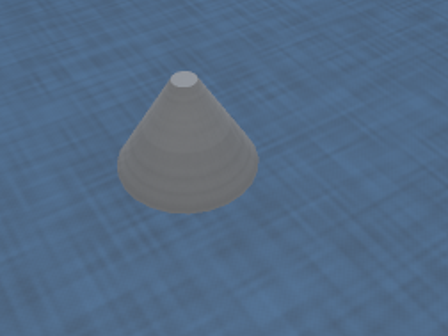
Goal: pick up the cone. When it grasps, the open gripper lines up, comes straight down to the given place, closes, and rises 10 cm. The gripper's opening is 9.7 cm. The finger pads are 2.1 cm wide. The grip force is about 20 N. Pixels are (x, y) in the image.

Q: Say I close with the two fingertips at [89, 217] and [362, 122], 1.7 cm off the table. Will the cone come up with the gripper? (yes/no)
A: no
